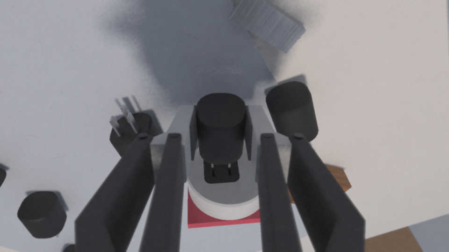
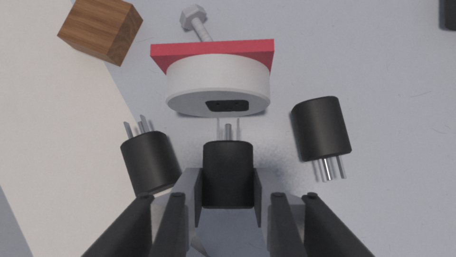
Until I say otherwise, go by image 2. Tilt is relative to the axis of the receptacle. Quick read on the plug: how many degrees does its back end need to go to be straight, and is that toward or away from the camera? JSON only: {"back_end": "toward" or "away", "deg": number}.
{"back_end": "away", "deg": 4.4}
